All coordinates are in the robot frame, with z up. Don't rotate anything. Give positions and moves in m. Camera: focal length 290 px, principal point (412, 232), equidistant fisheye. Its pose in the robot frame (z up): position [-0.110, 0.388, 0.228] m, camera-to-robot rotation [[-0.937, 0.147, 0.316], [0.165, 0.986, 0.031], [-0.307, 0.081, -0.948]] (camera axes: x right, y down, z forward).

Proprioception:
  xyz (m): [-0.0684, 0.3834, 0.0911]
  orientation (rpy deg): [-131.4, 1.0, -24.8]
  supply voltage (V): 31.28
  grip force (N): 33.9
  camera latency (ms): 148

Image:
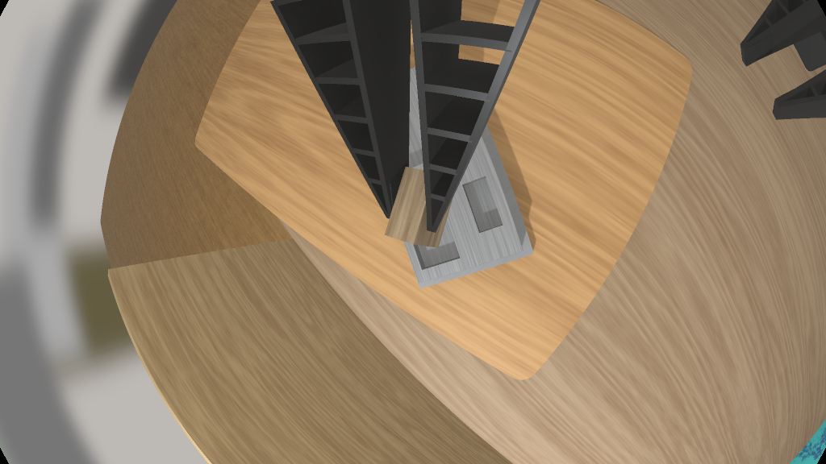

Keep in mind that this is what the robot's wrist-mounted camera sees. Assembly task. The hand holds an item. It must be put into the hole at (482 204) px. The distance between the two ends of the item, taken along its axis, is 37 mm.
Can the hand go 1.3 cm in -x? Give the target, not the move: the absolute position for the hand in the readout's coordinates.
[-0.0814, 0.3834, 0.0911]
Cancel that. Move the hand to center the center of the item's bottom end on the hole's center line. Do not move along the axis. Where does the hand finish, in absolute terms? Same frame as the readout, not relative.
[-0.0933, 0.3806, 0.0911]
